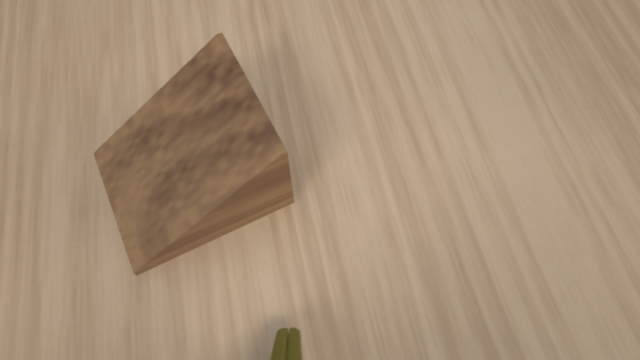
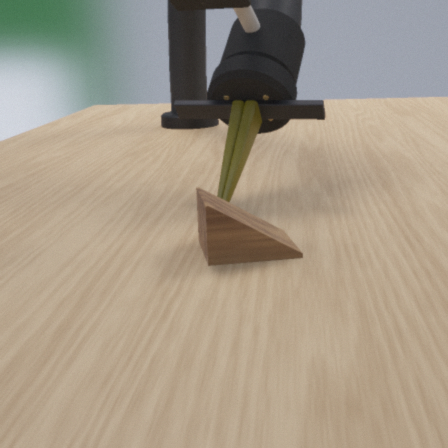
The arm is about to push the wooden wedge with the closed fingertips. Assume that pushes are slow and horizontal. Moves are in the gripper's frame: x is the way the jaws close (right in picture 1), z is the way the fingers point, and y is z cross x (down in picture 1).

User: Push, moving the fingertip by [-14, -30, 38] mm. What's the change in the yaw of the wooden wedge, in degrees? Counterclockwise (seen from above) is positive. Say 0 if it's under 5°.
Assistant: 6

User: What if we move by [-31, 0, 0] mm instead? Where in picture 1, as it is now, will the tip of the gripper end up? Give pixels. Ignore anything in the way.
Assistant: [187, 335]

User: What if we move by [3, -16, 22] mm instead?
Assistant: [299, 249]
